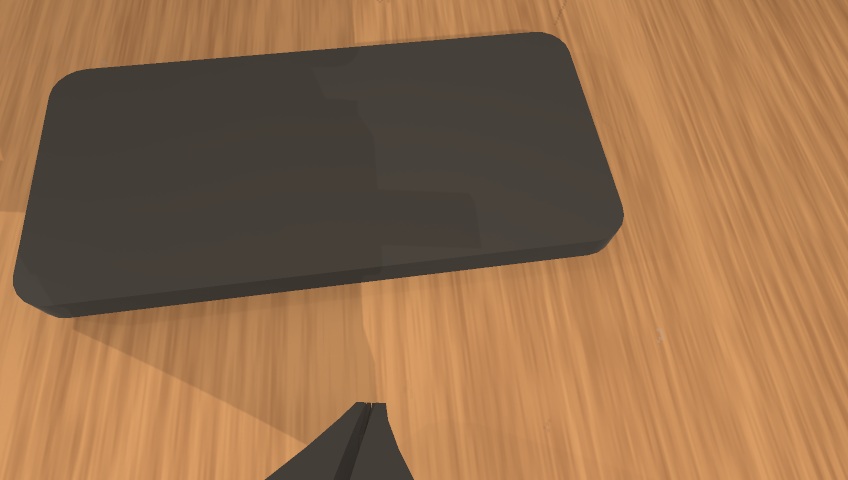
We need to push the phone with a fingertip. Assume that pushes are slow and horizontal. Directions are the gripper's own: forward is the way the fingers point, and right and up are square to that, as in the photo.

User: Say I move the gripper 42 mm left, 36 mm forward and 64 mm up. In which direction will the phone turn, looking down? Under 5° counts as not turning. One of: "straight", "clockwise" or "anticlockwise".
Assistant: clockwise

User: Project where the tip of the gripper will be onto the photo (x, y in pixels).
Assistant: (236, 148)

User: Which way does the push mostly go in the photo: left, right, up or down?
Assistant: up

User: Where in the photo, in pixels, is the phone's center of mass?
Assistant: (328, 158)

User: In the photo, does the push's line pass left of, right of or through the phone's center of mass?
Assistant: Left of it
